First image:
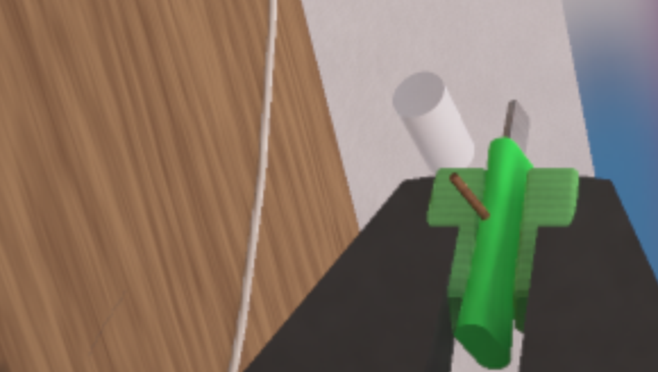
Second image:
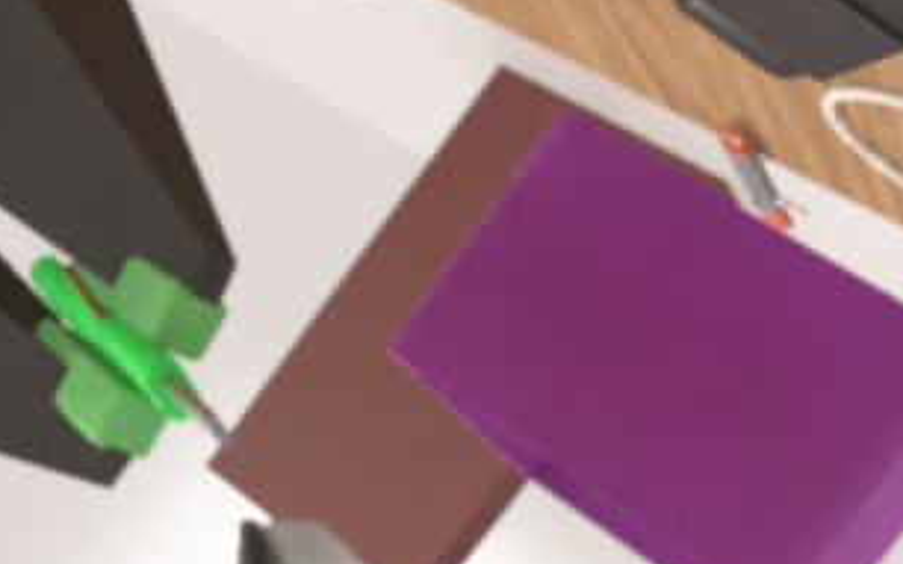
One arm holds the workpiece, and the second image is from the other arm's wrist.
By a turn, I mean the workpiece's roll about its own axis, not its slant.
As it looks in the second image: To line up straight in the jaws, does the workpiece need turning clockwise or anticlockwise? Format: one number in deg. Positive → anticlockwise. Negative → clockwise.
26
